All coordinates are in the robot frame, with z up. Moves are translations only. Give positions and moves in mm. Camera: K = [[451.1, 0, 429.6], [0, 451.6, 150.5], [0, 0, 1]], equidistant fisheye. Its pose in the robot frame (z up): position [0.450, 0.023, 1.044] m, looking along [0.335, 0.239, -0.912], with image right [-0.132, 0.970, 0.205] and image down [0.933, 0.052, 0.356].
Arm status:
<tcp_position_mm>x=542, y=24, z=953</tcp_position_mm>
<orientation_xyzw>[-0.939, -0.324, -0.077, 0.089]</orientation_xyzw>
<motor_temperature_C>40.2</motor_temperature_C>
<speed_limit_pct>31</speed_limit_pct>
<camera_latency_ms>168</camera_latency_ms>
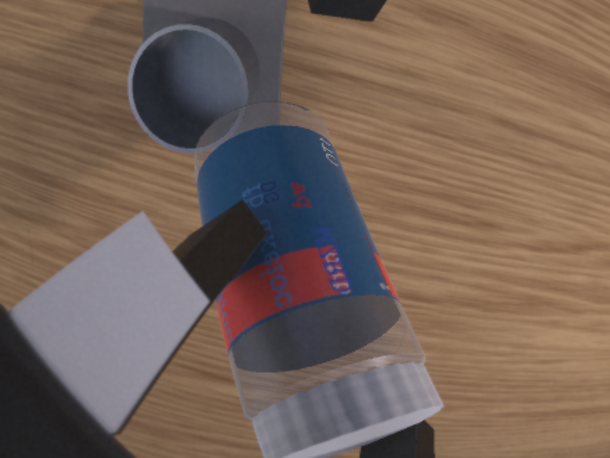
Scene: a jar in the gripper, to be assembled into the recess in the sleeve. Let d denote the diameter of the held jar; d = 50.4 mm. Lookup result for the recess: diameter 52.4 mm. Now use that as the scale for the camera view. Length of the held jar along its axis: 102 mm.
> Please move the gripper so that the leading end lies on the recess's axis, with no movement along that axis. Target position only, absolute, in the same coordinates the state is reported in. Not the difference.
x=529, y=-16, z=953
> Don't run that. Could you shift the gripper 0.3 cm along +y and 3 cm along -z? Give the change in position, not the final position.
x=0, y=3, z=-30
